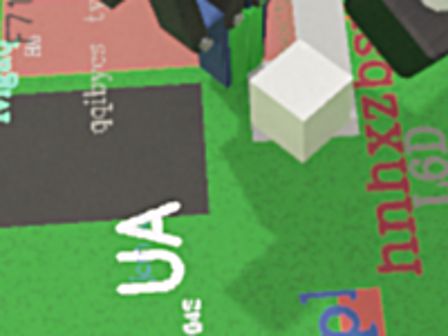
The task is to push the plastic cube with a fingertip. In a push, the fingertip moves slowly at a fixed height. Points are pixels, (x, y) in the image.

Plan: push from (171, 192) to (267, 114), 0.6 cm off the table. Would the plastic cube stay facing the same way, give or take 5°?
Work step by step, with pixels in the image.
In the image, it goes mostly right.
The center of mass is at (301, 101). Projected to the push's height, it's at (301, 111).
The push's line passes above the center of mass.
Pushing right, above the center of mass, turns it clockwise.
Answer: No.
